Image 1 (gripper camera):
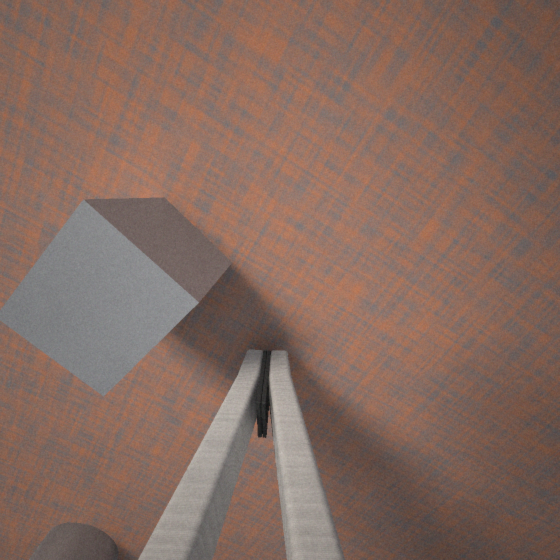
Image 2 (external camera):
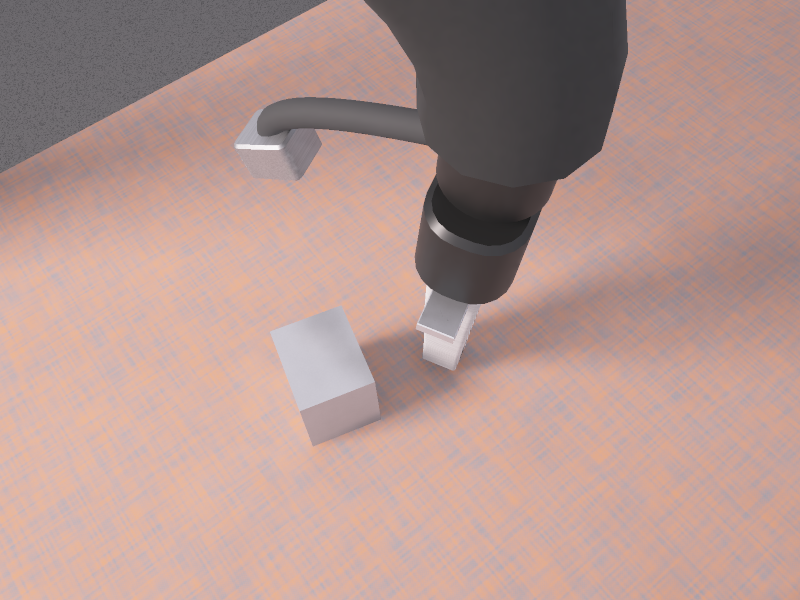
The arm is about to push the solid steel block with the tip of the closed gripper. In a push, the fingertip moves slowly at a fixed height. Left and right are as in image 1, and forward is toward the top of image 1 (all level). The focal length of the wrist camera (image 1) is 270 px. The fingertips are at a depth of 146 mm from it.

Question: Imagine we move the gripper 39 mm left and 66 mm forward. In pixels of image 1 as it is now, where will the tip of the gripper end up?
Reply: (181, 244)

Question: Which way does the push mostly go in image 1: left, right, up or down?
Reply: up

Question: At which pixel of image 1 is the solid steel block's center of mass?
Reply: (138, 284)

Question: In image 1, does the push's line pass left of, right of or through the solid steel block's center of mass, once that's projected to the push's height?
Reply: Right of it

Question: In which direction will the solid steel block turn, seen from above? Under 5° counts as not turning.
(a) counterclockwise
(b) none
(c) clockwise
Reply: a

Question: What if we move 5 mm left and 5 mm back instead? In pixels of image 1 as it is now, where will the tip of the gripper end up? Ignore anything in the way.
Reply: (259, 373)

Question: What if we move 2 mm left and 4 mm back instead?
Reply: (263, 372)

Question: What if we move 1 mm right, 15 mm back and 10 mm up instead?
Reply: (269, 402)
